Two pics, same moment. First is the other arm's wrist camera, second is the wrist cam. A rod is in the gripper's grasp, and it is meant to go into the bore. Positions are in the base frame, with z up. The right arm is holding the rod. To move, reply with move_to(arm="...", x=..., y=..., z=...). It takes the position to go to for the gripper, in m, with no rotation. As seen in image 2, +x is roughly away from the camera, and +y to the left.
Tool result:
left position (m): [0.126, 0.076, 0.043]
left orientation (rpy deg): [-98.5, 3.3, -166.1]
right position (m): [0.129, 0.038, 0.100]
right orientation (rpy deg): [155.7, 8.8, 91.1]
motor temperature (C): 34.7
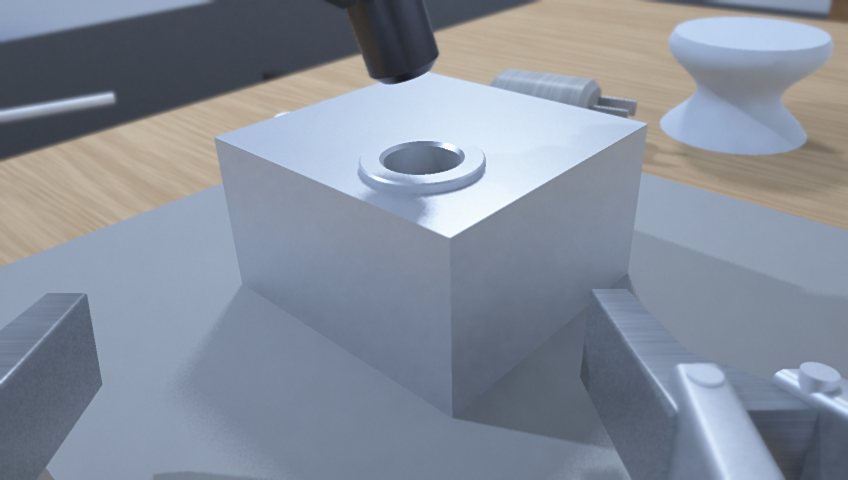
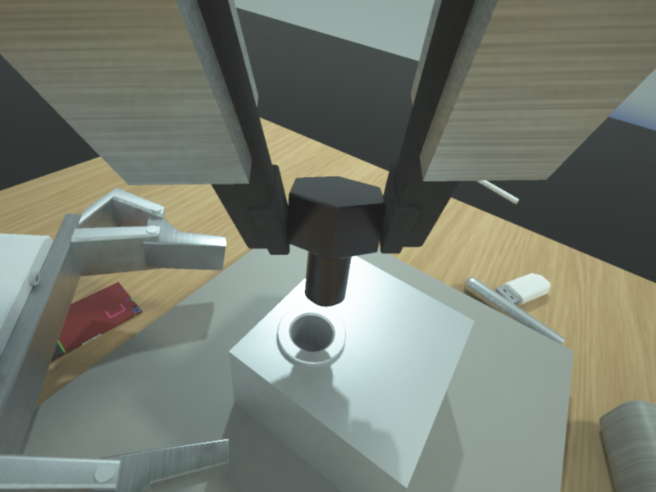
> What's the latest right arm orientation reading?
[155.7, 8.8, 91.1]
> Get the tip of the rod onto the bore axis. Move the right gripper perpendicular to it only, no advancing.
move_to(arm="right", x=0.126, y=0.040, z=0.100)
